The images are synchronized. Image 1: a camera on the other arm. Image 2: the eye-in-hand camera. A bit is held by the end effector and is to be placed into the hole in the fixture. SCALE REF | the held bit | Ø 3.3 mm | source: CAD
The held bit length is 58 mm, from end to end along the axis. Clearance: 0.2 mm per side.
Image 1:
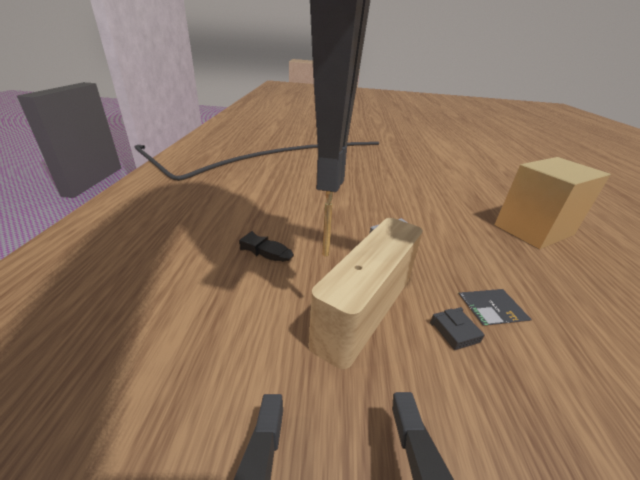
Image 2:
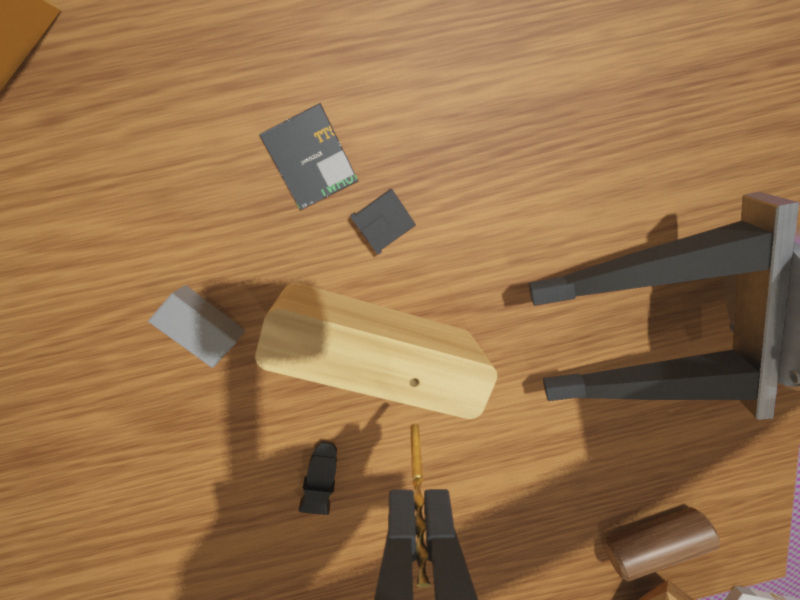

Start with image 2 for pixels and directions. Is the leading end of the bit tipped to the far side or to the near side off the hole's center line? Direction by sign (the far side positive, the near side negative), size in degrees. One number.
-1

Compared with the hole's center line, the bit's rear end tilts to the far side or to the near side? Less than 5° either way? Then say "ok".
ok

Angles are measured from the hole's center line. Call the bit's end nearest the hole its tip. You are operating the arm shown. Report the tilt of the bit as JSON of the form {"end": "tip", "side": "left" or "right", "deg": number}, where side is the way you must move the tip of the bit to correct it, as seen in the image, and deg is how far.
{"end": "tip", "side": "left", "deg": 6}

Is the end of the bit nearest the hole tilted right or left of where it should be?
right

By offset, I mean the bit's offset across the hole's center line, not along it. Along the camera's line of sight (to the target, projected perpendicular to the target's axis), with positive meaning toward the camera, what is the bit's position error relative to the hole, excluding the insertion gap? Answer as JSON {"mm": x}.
{"mm": -15.8}

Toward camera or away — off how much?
15.8 mm away from the camera.
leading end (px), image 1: [325, 255]
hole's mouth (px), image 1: [358, 267]
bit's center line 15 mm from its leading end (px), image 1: [327, 226]
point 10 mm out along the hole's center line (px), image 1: [361, 249]
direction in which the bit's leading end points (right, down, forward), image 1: [-0.05, 0.88, 0.48]
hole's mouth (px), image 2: [414, 383]
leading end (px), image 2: [414, 426]
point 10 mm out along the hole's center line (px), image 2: [418, 397]
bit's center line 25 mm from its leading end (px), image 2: [417, 477]
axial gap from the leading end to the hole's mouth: 2.8 mm
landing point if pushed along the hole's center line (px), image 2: [413, 422]
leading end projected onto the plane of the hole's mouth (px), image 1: [325, 259]
